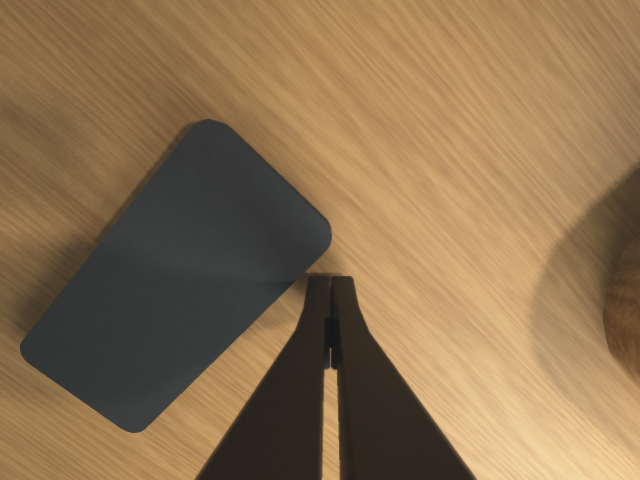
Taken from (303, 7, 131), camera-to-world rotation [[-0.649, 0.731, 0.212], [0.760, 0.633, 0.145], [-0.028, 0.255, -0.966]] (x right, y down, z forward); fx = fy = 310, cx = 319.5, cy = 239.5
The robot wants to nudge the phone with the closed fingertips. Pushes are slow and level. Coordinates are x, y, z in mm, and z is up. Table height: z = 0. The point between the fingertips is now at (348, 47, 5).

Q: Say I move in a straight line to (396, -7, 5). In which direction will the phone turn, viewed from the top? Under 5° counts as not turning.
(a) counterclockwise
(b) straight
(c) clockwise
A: a
